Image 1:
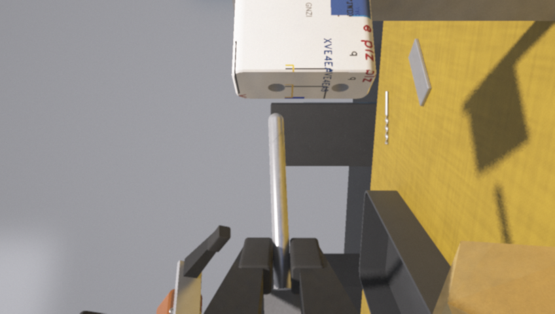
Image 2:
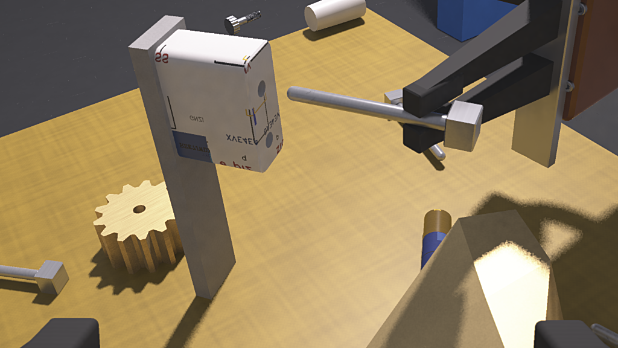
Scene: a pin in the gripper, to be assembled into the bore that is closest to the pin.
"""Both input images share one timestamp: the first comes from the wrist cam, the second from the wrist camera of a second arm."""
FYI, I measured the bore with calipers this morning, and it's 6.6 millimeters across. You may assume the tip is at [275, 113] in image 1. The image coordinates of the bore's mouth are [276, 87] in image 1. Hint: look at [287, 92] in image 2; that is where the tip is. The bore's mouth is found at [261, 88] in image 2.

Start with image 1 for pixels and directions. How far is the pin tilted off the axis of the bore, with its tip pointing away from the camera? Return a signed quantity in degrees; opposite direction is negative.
0
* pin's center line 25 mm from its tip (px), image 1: [278, 179]
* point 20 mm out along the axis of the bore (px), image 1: [276, 136]
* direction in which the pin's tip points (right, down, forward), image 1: [-0.04, -0.95, 0.31]
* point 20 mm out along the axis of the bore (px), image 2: [309, 96]
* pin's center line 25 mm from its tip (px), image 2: [349, 104]
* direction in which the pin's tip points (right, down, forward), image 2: [-0.92, -0.21, 0.33]
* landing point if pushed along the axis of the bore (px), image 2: [261, 88]
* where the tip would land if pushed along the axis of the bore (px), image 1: [275, 87]
